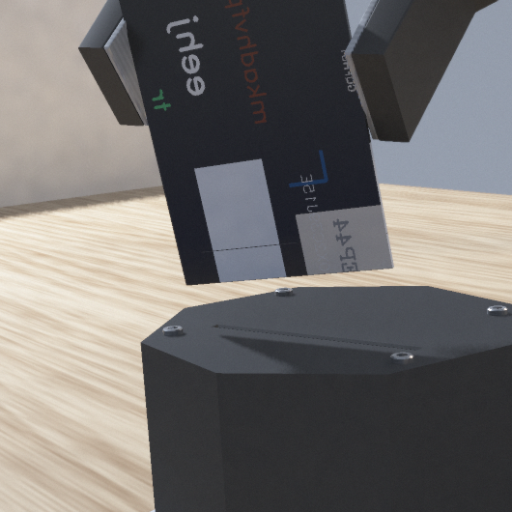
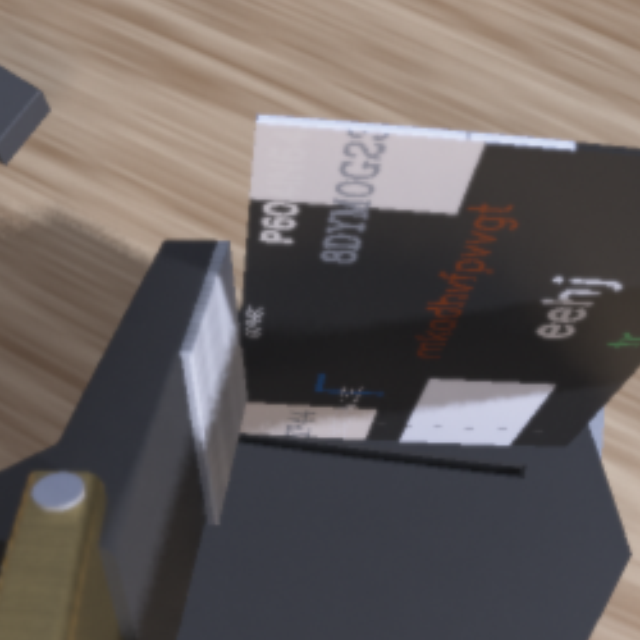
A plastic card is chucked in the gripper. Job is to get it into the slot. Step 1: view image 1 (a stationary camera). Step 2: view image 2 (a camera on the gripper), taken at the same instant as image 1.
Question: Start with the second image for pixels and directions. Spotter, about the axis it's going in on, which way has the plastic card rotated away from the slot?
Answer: Counterclockwise
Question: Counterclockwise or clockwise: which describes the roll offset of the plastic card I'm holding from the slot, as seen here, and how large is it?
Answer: Counterclockwise, 6°.
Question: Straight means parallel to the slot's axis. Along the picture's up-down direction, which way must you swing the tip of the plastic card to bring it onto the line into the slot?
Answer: Upward
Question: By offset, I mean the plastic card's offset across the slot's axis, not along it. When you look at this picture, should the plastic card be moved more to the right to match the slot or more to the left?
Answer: left
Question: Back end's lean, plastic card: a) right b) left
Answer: a
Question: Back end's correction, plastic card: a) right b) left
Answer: b
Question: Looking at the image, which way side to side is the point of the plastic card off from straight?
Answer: Left
